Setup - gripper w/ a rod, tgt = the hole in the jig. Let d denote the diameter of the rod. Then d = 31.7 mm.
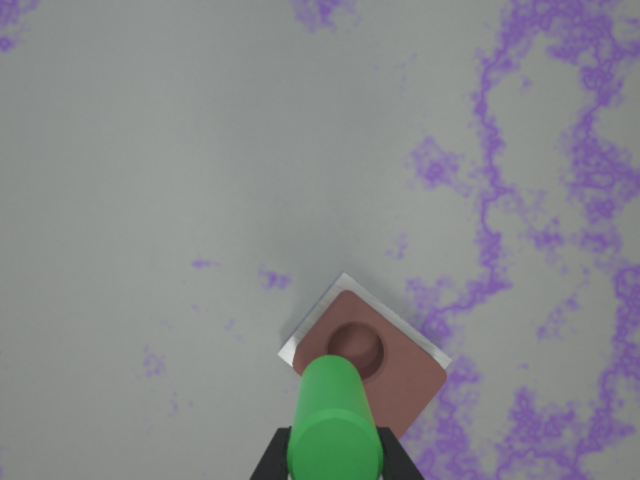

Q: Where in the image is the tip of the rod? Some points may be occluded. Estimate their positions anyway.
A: (330, 385)
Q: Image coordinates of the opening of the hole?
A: (355, 353)
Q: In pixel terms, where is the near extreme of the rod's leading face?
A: (326, 358)
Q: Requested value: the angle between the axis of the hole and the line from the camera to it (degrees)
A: 21°
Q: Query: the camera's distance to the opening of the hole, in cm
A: 17.7 cm
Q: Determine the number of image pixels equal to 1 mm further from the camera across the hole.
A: 1.8
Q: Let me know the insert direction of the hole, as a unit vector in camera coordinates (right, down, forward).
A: [0.01, 0.02, 1.00]
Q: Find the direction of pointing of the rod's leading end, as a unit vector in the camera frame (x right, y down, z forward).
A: [0.01, 0.07, 1.00]
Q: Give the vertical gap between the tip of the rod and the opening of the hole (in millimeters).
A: 13 mm
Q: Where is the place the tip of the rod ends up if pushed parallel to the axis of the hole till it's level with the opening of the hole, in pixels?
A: (330, 374)
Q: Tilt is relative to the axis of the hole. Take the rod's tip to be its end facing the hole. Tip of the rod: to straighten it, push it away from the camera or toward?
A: Toward
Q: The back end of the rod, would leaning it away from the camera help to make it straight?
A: Yes
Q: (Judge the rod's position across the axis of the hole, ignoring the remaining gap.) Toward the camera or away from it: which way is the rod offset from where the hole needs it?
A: Away
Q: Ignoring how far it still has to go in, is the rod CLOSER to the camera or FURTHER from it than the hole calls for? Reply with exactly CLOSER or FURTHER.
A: FURTHER
